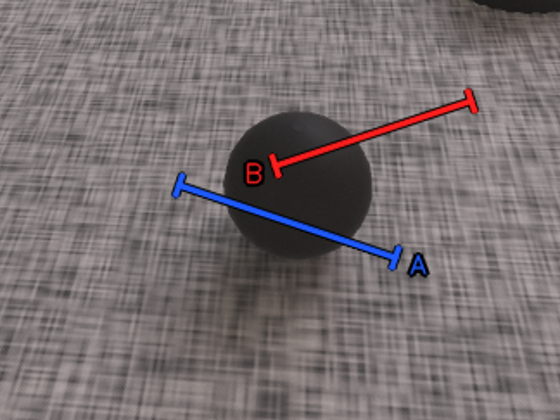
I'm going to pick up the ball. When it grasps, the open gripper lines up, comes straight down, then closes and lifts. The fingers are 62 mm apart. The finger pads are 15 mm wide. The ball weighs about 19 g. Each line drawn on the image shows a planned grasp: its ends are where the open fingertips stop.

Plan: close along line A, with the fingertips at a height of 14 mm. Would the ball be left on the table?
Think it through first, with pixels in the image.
Open fingertips: (179, 185) and (395, 257)
Way in: clear.
The fingers overlap it by 25 mm from their tips.
Width at the pads: 38 mm
Once gripped, the pads press on it head-on.
Weight: about 19 g
Center of mass: (297, 185), 9 mm horizontally from the middle of where it's gripped
The pads can hold that.
Answer: No.
